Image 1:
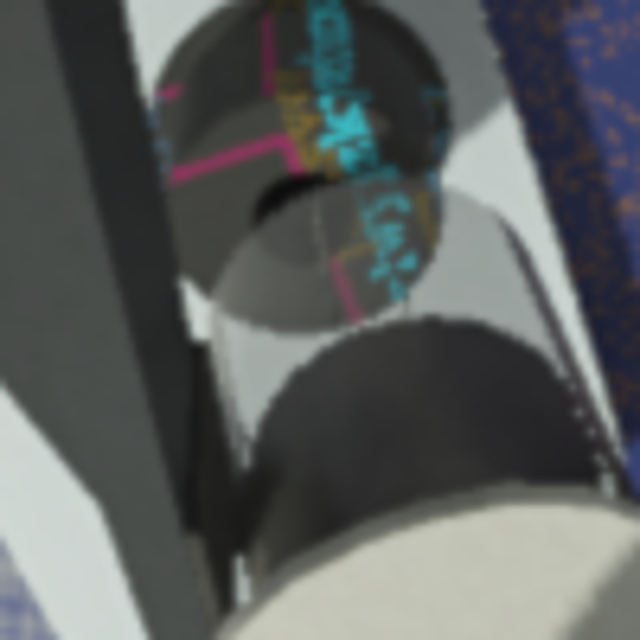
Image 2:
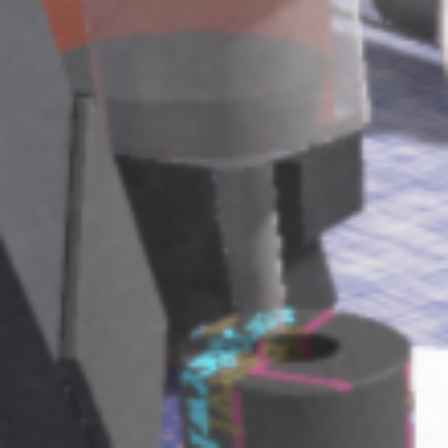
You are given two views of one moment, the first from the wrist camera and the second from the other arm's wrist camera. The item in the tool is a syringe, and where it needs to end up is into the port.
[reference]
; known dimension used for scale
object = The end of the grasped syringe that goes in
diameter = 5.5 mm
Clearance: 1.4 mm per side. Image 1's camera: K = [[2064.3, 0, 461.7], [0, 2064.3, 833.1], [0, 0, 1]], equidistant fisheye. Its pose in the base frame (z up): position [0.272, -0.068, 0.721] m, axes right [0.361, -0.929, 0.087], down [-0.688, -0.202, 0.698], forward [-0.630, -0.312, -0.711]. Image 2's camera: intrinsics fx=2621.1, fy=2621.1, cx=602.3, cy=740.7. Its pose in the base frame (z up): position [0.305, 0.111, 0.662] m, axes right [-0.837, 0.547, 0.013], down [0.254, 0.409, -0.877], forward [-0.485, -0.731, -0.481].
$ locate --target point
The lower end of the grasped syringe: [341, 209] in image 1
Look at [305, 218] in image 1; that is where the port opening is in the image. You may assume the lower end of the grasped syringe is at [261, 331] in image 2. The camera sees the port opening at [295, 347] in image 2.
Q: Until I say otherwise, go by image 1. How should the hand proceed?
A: Swing the syringe's back end 5° left, pivoting on its tip. Shift the syringe 2.8 mm left and 1.2 mm to the far side. Then slide it straight in.
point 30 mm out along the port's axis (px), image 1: [316, 428]
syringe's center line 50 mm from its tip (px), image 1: [459, 604]
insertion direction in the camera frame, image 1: [-0.09, -0.70, 0.71]
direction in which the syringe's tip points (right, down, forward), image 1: [-0.18, -0.69, 0.70]
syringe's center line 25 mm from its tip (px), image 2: [227, 55]
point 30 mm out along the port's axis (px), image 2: [280, 16]
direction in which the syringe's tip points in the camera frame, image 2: [0.06, 0.90, 0.43]
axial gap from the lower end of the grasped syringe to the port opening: 1.3 mm
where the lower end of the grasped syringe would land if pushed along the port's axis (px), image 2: [262, 344]
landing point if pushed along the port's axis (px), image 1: [341, 202]
